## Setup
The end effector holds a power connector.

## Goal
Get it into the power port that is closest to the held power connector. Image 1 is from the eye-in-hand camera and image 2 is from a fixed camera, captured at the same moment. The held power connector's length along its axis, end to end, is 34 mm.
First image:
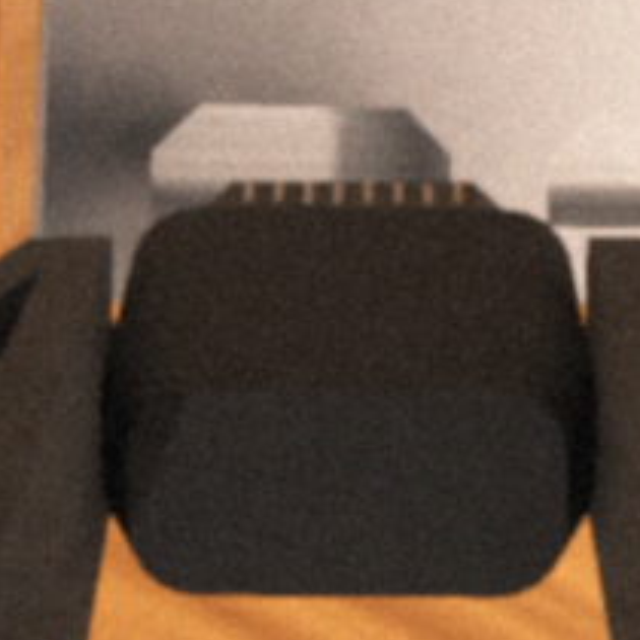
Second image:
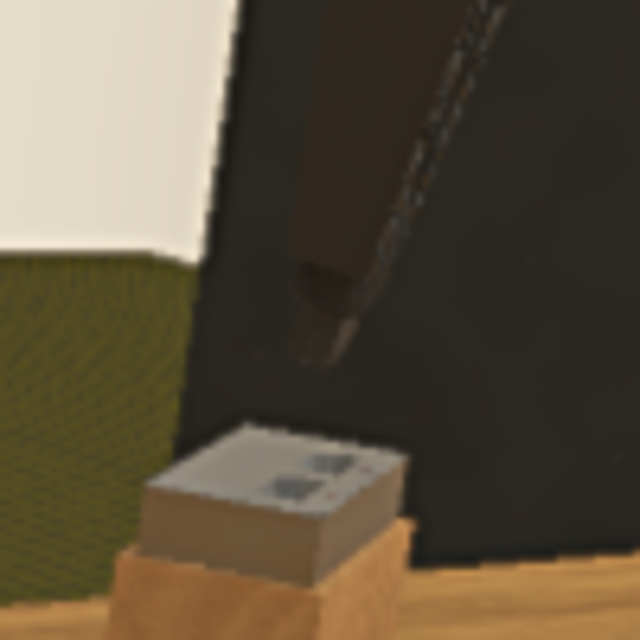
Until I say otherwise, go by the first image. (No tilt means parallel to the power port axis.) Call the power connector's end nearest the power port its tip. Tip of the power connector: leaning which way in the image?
Right

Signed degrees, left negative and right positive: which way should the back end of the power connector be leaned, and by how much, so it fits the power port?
+9.0°

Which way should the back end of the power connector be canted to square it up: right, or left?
It should be canted right.

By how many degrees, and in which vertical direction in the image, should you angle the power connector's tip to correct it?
11.6° down

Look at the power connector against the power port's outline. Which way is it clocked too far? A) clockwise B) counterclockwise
B

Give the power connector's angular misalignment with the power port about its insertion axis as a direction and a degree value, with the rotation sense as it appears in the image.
anticlockwise 2.8 deg

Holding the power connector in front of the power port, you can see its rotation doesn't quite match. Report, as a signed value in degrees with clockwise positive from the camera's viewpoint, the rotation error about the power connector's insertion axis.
-2.8 degrees

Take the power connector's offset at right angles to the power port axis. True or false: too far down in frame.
True
